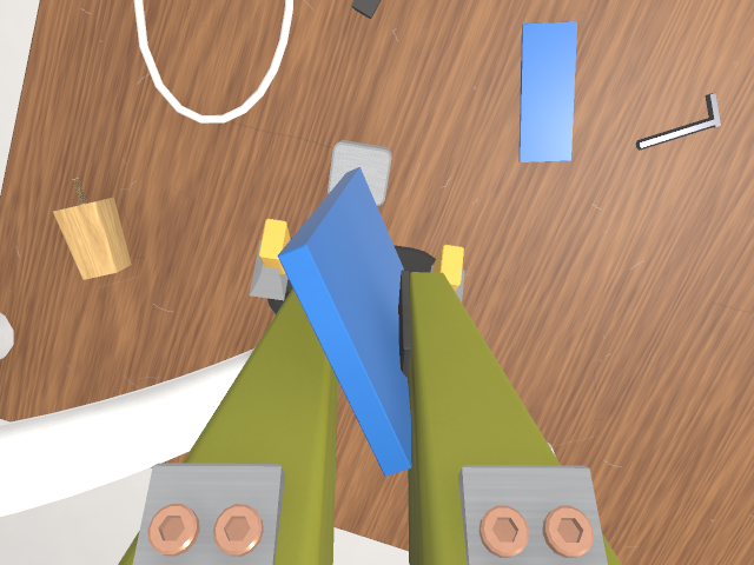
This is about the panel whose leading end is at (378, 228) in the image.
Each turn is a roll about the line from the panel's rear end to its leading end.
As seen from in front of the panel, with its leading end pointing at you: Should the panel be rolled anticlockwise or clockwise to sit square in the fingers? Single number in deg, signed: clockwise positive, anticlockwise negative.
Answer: -24
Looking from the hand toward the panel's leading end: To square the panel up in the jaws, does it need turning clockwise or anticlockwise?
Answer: Clockwise
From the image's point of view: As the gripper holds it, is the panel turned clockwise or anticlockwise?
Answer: Anticlockwise
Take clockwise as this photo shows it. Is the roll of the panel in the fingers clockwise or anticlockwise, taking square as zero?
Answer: Anticlockwise
